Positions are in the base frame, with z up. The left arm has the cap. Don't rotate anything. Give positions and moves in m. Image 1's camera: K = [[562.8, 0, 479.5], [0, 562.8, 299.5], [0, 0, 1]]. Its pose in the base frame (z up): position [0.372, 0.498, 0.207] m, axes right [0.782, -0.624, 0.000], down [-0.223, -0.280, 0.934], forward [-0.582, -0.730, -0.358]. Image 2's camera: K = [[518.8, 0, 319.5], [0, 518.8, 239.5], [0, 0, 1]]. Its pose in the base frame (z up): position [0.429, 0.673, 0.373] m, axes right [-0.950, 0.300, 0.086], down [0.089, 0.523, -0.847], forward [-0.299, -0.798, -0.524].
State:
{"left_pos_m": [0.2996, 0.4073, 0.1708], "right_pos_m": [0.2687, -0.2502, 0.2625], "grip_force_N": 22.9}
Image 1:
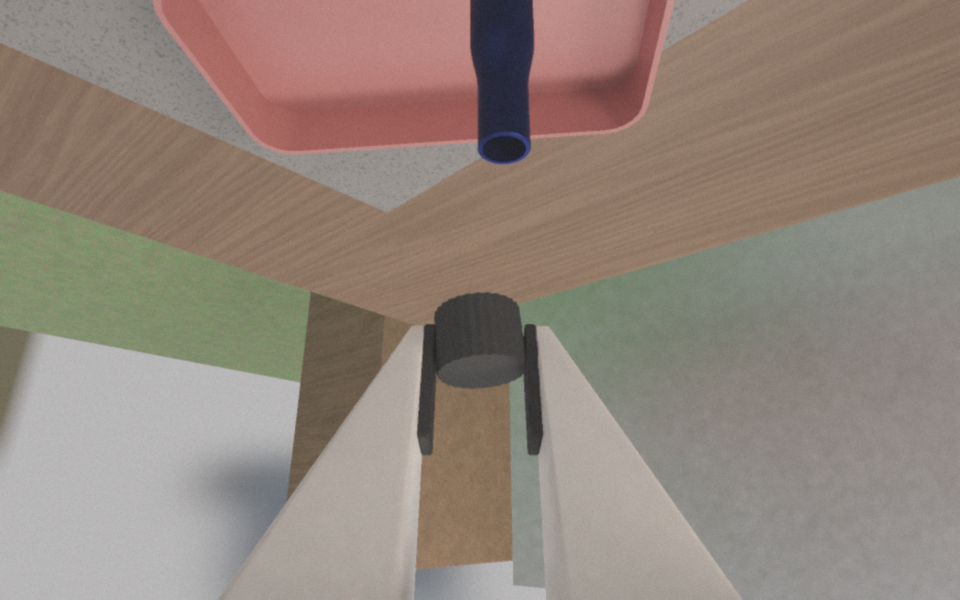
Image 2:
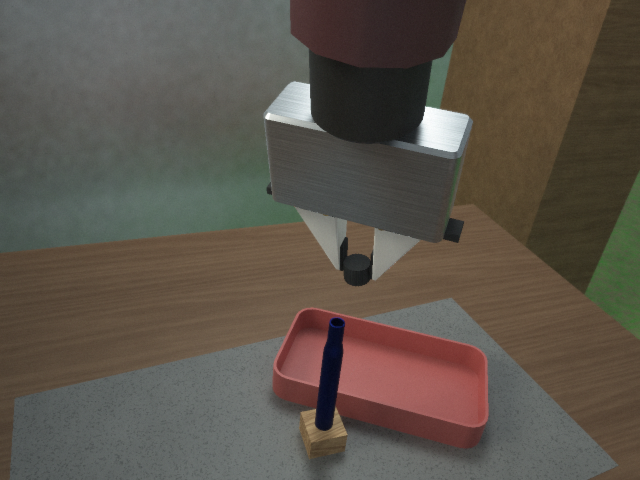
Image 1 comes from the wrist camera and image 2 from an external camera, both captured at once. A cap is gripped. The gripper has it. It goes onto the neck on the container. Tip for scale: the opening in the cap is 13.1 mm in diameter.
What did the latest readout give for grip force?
22.9 N
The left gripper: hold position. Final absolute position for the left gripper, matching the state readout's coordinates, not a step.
[0.2996, 0.4073, 0.1708]
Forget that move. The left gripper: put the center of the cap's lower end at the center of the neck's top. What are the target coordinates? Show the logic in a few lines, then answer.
Now at [0.2996, 0.4073, 0.1708]
Move by [0.0140, 0.0084, -0.0308]
x: 0.2996 + 0.0140 = 0.3136
y: 0.4073 + 0.0084 = 0.4157
z: 0.1708 - 0.0308 = 0.1400
=> [0.3136, 0.4157, 0.1400]
